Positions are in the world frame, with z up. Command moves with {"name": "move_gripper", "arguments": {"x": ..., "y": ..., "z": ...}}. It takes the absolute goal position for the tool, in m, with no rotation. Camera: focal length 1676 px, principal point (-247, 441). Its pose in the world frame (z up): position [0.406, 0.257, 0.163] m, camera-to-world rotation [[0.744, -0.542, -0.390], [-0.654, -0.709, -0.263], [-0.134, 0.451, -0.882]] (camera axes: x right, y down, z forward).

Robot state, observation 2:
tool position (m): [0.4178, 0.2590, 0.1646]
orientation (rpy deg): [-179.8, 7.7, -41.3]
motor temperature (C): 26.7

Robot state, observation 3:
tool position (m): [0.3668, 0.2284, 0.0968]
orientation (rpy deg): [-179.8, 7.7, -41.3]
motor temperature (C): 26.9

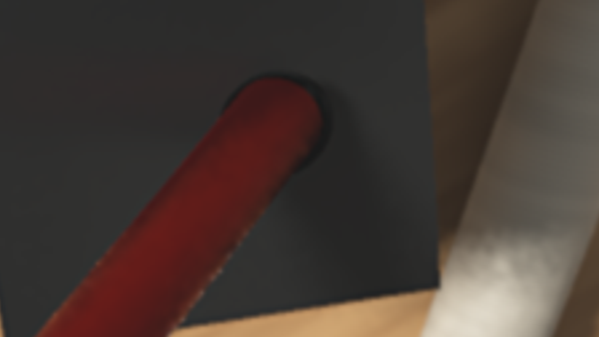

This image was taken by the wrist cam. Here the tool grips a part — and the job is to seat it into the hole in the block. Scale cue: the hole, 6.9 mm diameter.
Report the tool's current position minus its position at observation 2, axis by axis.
[-0.0510, -0.0306, -0.0678]

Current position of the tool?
[0.3668, 0.2284, 0.0968]

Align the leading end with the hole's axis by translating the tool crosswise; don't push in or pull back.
{"name": "move_gripper", "arguments": {"x": 0.3661, "y": 0.2276, "z": 0.0968}}

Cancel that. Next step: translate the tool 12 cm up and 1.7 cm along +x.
{"name": "move_gripper", "arguments": {"x": 0.3838, "y": 0.2284, "z": 0.2168}}
